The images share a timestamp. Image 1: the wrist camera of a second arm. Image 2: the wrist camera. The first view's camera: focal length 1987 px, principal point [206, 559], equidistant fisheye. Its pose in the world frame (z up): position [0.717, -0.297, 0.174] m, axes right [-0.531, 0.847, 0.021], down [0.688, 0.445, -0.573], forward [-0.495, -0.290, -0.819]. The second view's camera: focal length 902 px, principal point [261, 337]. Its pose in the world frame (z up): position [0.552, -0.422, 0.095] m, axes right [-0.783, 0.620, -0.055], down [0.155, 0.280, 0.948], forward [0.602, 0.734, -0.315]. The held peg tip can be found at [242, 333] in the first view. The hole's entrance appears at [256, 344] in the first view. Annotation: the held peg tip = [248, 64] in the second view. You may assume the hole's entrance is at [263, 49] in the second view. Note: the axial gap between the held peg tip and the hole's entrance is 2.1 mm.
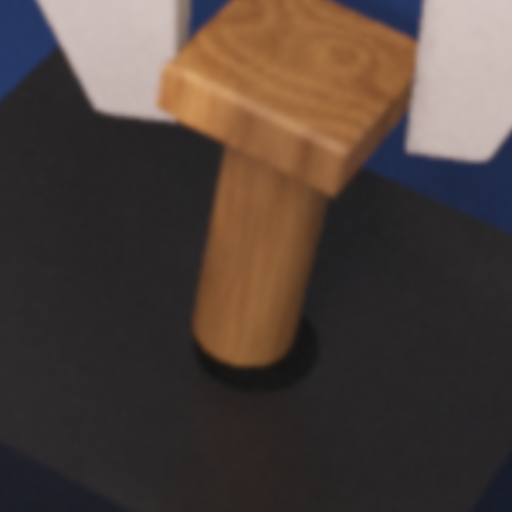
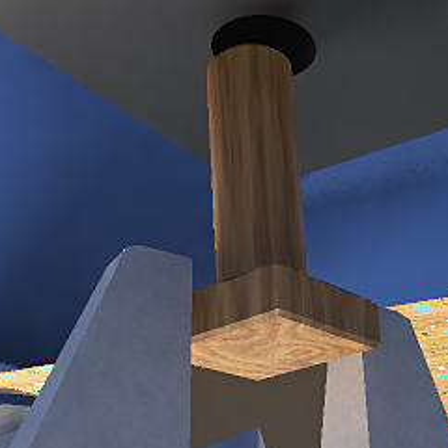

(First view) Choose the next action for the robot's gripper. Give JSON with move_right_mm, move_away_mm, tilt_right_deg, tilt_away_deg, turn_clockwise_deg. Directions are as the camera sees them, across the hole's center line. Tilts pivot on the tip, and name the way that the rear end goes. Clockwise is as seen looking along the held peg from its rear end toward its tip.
{"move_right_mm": 1.4, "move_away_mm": 0.6, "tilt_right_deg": -6, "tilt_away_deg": -2, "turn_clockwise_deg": 0}
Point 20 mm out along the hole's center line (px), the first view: [266, 192]
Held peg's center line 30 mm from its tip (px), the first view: [295, 88]
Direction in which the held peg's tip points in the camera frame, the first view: [-0.13, 0.59, 0.80]
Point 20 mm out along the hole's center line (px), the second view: [253, 209]
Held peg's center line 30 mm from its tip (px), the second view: [264, 317]
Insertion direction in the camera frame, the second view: [0.05, -0.95, 0.31]
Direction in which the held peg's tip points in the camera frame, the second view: [-0.06, -0.95, 0.30]
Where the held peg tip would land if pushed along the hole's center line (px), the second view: [250, 48]
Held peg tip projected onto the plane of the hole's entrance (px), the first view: [241, 348]
